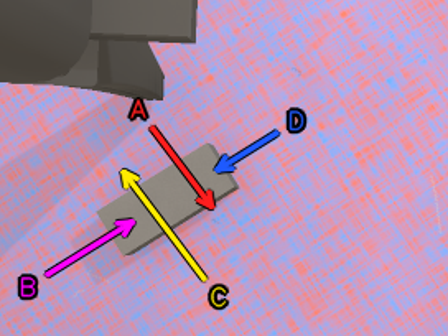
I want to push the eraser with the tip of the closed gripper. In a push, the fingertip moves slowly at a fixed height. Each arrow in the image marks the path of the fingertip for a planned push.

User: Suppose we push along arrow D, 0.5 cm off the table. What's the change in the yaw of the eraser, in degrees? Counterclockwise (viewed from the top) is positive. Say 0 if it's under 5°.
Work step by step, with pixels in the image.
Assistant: The push goes from [276, 133] to [217, 169].
In the image, it goes mostly left.
The center of mass is at [169, 199].
The push's line passes through the center of mass.
Pushing left, through the center of mass, slides it with almost no turn.
Answer: 0
